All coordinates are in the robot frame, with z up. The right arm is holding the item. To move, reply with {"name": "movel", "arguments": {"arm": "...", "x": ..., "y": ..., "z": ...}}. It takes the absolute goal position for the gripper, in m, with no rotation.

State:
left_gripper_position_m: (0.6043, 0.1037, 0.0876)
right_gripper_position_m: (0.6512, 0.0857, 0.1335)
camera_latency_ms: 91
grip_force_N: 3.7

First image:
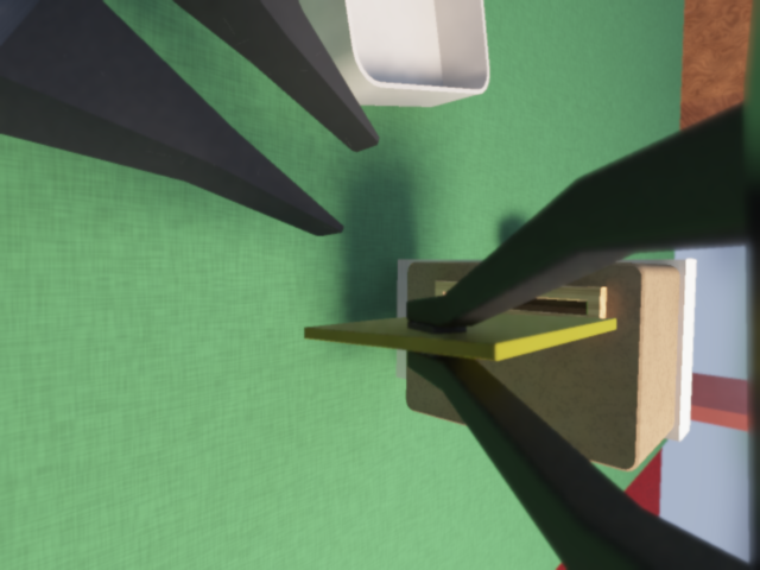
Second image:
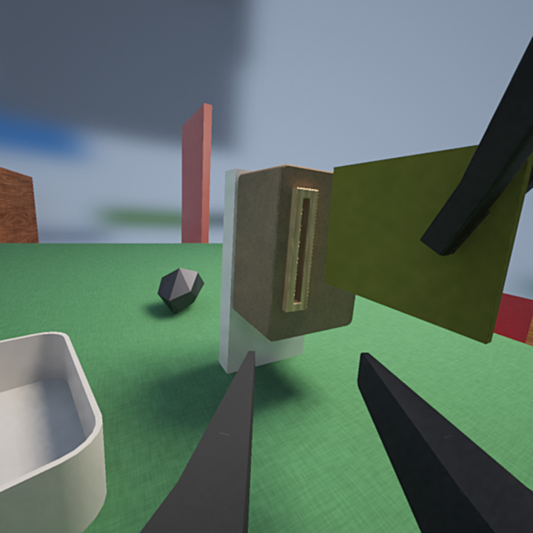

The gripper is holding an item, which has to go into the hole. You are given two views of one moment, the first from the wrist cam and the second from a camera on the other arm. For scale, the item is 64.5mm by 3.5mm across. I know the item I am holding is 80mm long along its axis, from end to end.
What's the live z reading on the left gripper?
0.0876
